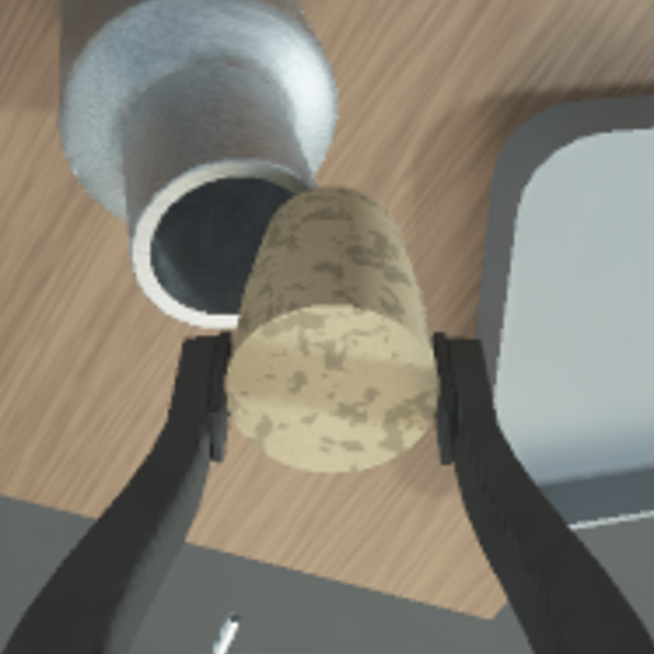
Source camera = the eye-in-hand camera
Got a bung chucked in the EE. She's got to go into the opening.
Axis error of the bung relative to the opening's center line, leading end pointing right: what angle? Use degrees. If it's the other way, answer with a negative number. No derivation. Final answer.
12
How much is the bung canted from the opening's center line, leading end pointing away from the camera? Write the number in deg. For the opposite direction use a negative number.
4
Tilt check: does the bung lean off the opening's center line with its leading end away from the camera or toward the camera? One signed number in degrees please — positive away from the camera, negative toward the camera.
4
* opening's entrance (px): (233, 248)
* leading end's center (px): (332, 244)
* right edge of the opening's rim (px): (312, 222)
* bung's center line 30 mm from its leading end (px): (332, 365)
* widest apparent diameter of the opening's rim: 167 px
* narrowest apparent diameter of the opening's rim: 135 px
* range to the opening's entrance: 17.0 cm
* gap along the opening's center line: 3 mm
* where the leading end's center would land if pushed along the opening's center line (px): (329, 236)
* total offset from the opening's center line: 16 mm
